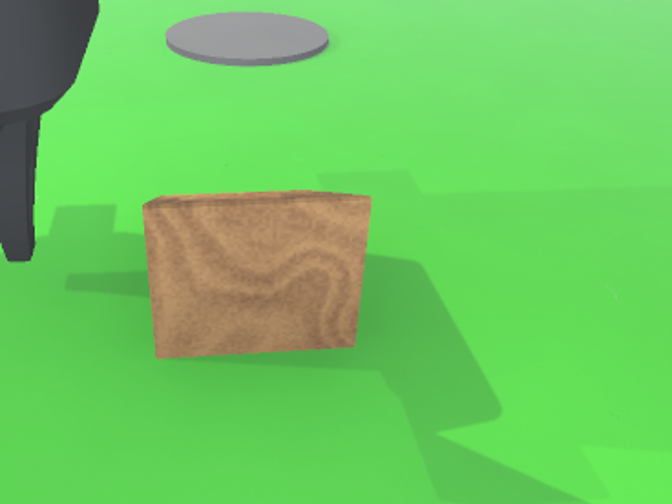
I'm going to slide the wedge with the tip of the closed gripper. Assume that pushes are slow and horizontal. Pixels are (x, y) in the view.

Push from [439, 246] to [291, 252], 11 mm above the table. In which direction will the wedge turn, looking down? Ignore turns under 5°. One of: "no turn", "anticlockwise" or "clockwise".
no turn
